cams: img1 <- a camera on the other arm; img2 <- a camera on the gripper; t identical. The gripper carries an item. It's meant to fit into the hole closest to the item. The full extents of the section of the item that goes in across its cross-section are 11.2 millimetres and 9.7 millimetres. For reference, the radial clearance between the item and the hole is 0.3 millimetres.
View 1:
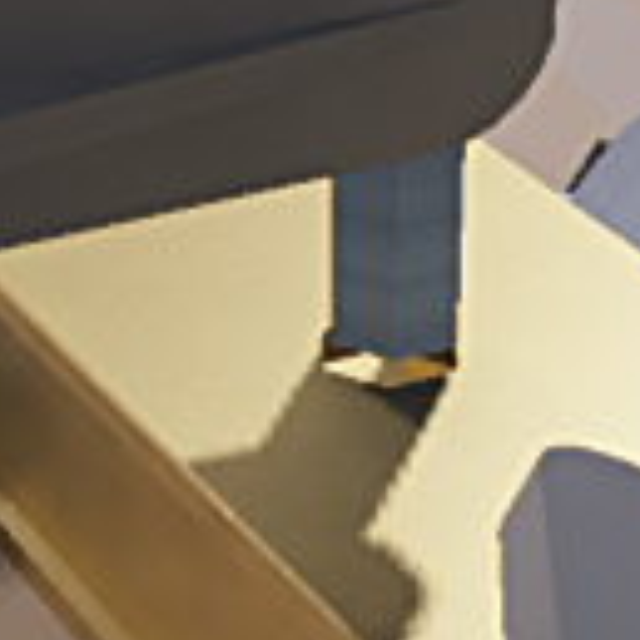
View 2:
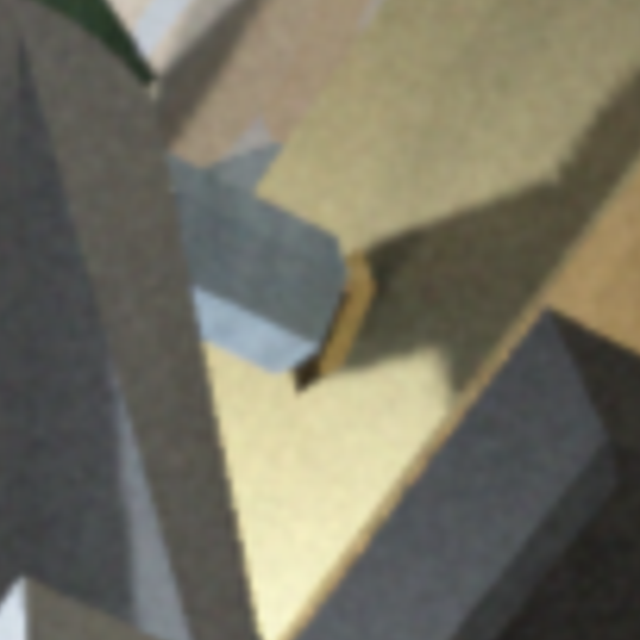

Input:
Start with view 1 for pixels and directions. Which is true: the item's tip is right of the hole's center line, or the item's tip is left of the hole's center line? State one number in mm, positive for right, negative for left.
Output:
0.3
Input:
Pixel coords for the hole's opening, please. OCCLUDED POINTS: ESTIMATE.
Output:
(389, 349)
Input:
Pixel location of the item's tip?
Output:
(393, 327)
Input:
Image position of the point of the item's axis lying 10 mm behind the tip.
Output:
(396, 206)
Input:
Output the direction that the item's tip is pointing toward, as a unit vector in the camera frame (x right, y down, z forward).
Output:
[-0.03, 0.85, 0.53]
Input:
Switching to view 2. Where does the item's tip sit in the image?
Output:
(307, 305)
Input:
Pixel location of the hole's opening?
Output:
(328, 320)
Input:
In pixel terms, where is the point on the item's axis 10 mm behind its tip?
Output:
(190, 247)
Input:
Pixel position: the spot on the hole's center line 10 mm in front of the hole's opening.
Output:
(212, 262)
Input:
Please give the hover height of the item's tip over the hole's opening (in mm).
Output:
2.0
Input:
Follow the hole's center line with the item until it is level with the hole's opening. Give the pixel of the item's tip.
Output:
(330, 316)
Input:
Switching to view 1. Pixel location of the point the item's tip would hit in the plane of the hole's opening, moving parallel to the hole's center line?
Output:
(393, 350)
